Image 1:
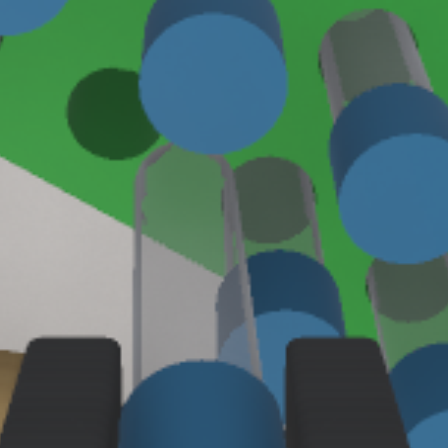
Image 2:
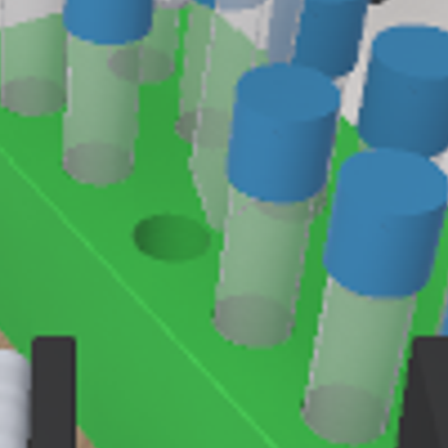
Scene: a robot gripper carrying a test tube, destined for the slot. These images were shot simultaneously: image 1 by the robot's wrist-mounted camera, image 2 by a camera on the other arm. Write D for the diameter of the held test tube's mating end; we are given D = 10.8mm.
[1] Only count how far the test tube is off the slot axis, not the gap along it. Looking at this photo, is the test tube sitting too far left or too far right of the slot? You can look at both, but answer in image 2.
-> It's sitting too far right.
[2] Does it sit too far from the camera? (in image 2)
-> No.
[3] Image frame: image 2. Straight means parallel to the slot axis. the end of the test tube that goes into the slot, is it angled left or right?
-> left
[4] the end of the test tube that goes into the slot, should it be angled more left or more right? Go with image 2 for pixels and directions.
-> right
